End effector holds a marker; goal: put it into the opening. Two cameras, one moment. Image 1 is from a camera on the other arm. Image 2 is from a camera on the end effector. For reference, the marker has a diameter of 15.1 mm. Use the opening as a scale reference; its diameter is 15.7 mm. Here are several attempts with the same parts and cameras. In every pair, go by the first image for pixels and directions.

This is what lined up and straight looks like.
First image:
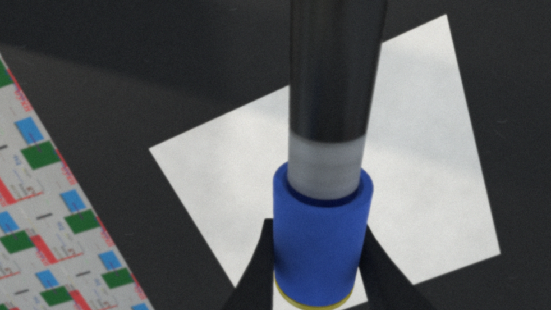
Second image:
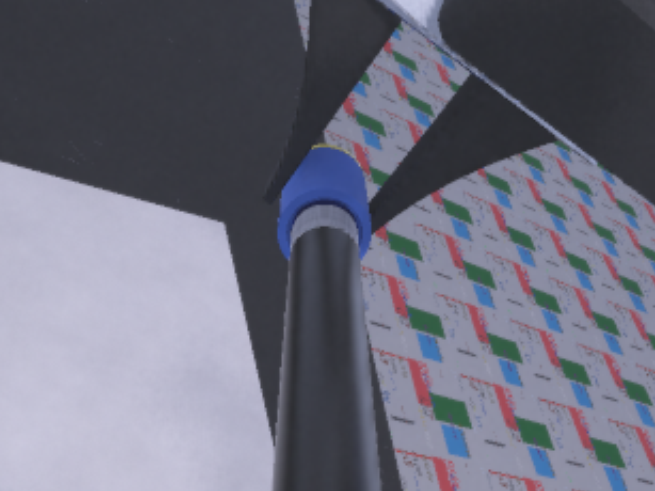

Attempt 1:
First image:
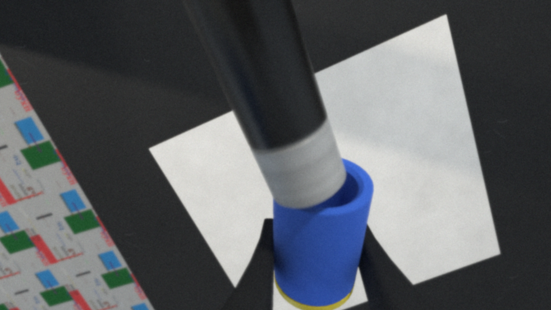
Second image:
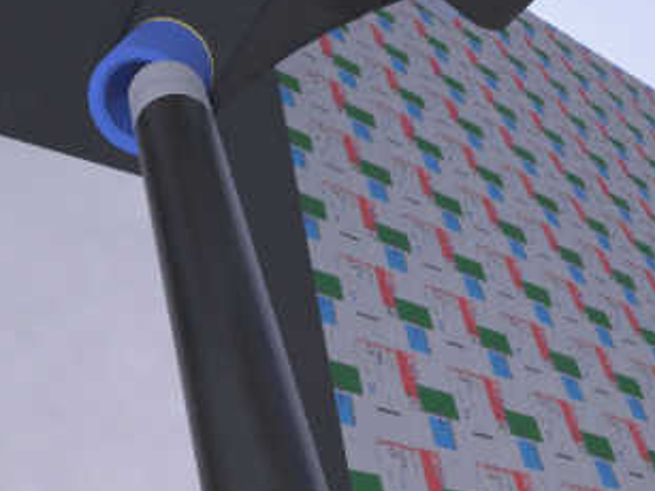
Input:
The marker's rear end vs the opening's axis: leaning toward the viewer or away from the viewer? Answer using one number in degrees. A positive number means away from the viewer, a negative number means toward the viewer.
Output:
+2
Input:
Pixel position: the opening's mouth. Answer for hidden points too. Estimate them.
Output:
x=322, y=180

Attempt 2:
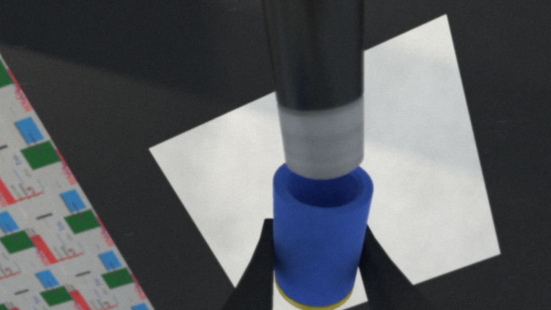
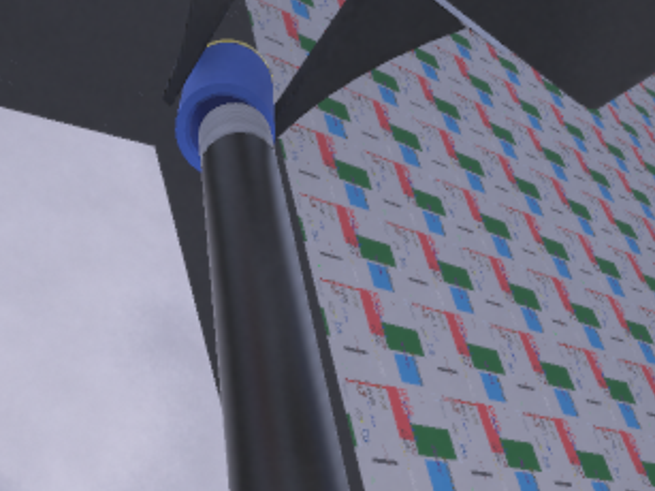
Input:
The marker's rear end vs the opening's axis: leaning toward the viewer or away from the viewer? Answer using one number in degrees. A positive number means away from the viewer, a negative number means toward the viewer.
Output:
+1
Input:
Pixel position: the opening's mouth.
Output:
x=322, y=180

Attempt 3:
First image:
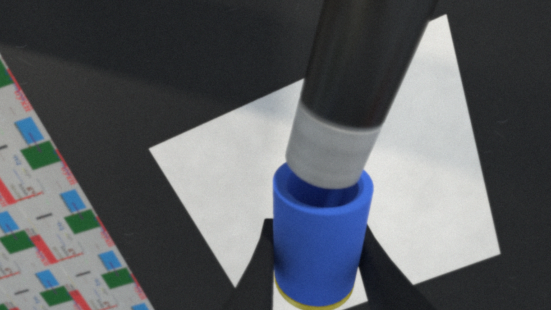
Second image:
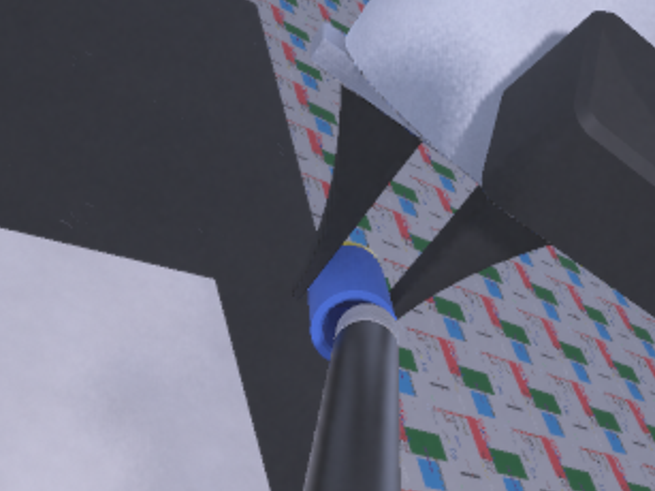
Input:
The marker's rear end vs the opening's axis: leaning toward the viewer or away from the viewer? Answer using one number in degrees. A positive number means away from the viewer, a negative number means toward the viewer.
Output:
-2
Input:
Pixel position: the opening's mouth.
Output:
x=322, y=180

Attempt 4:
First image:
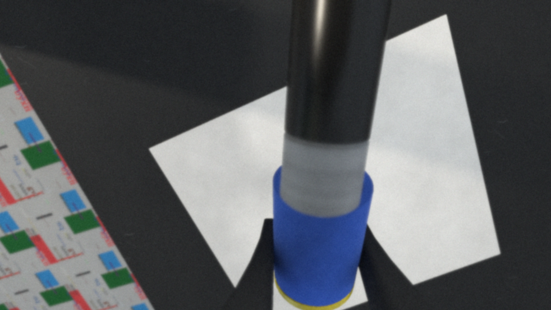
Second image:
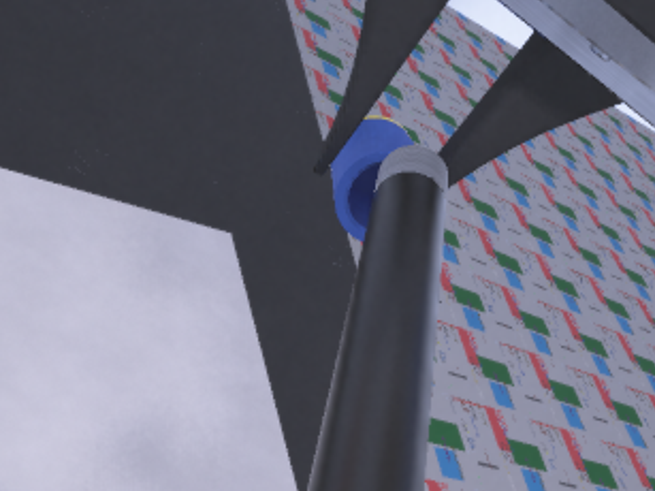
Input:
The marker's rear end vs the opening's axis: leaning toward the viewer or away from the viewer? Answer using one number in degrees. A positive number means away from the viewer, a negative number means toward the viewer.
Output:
+13
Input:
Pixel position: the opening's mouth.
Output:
x=322, y=180

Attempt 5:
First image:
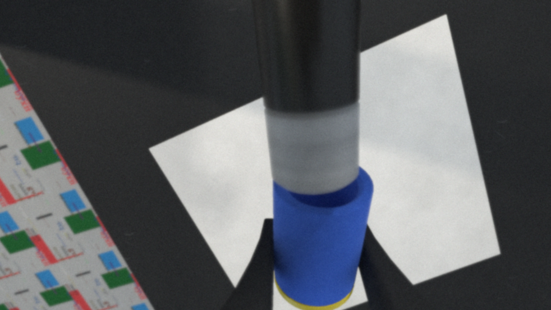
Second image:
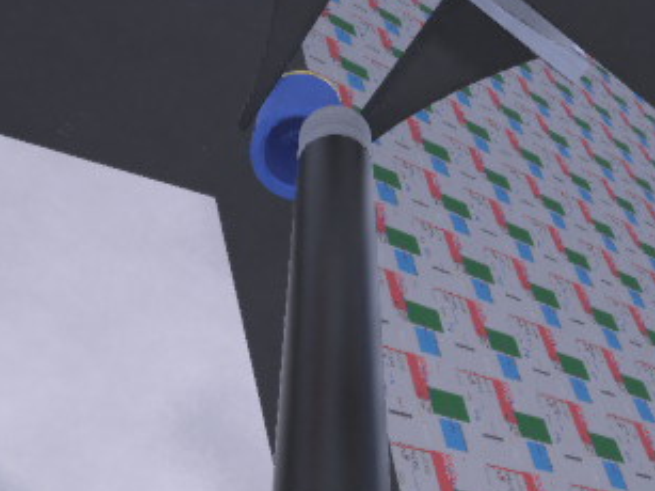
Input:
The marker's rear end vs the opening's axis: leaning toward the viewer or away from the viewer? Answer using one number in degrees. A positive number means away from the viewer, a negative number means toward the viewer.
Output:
+8
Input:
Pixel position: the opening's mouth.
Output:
x=322, y=180
